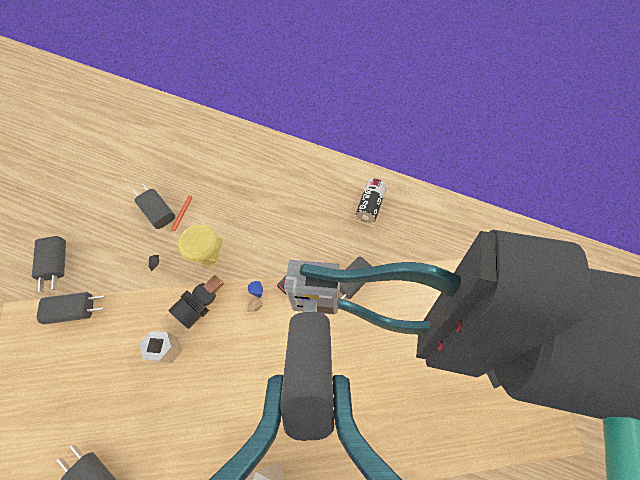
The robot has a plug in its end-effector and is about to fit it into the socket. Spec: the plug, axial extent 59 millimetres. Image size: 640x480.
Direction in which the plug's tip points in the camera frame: [-0.02, -0.47, 0.88]
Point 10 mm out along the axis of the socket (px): (300, 321)
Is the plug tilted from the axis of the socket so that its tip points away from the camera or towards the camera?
Away
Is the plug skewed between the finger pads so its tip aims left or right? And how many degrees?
0.0°
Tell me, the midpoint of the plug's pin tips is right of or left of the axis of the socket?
Right
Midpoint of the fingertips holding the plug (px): (309, 377)
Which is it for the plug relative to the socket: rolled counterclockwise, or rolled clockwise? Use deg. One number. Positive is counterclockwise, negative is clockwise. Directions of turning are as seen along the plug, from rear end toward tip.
1.9
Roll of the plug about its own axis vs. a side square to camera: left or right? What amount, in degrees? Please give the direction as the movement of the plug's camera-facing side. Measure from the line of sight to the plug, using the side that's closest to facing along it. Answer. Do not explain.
Left, 5.0°
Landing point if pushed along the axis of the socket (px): (312, 303)
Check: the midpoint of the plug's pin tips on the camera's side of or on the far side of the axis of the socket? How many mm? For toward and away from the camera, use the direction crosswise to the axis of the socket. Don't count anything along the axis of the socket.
Camera's side, 0.7 mm
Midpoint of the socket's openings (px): (303, 302)
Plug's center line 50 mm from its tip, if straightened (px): (295, 421)
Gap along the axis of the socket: 3.9 mm
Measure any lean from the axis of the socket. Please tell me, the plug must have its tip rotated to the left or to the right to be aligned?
To the right.
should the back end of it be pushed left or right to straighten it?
left
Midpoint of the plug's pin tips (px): (311, 310)
